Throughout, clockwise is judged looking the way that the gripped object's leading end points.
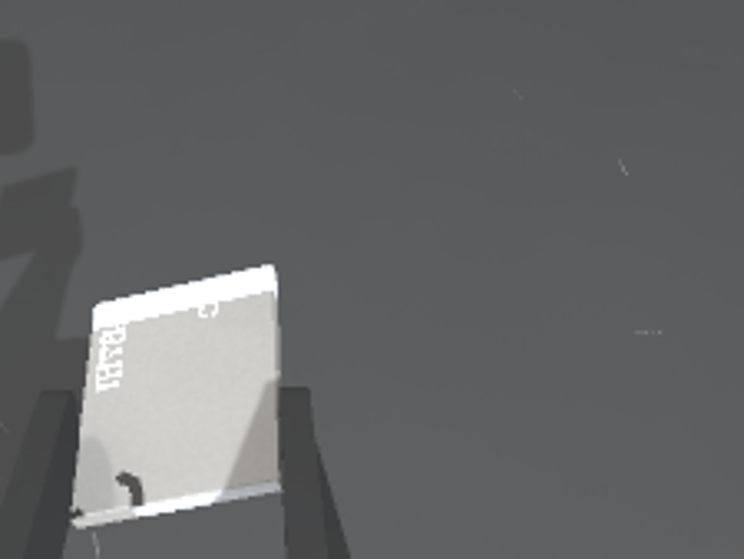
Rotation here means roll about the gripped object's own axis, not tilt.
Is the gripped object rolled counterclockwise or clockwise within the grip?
counterclockwise
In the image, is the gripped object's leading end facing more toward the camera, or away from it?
away
